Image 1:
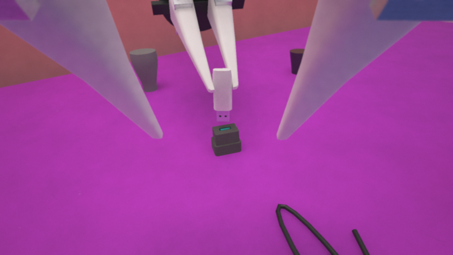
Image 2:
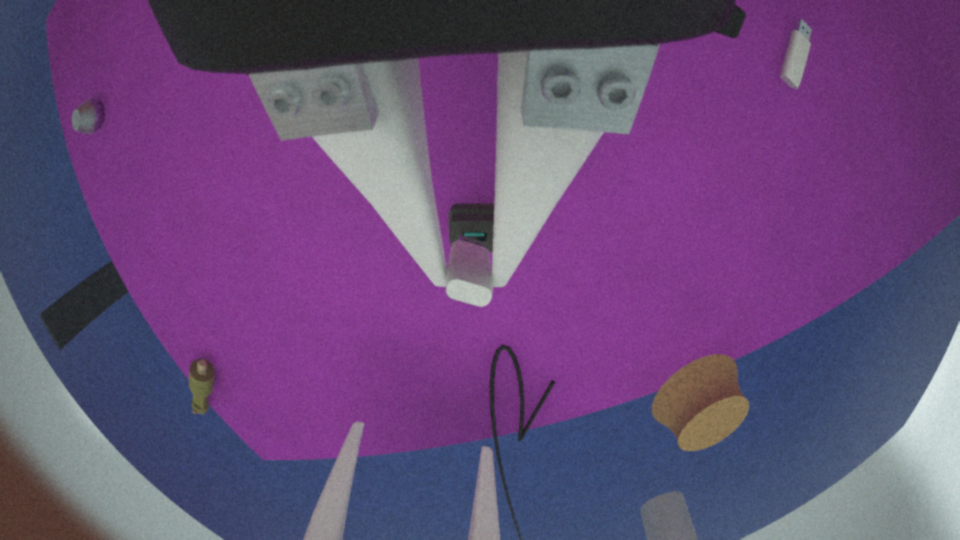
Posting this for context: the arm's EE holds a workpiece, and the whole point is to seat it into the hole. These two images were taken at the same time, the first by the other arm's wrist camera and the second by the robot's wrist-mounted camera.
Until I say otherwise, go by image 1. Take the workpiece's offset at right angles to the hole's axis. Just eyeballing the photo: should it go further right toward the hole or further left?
It should go further right.
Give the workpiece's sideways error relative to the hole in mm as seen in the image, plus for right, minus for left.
-1.6 mm
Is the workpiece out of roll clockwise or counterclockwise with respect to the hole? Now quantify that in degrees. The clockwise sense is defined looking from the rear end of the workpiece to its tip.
19° clockwise
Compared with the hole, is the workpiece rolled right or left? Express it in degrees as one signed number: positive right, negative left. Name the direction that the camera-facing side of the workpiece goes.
-19
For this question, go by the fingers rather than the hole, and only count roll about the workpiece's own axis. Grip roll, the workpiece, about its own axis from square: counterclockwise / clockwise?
Clockwise
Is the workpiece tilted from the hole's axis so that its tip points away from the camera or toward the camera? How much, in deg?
2° toward
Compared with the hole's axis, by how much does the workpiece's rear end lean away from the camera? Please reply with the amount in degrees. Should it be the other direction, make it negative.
2
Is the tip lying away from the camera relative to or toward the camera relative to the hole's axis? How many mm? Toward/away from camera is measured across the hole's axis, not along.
0.4 mm away
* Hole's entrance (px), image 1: (225, 128)
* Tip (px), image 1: (223, 120)
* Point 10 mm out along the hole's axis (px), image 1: (224, 119)
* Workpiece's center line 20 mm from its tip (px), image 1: (222, 101)
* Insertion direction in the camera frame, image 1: [0.04, 0.86, 0.51]
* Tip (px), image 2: (470, 242)
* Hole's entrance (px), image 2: (474, 236)
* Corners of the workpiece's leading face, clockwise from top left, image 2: (459, 234), (483, 241), (480, 250), (456, 242)
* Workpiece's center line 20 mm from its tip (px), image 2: (469, 259)
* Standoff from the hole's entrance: 9.1 mm
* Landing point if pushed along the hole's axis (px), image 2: (471, 235)
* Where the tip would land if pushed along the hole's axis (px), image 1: (223, 128)
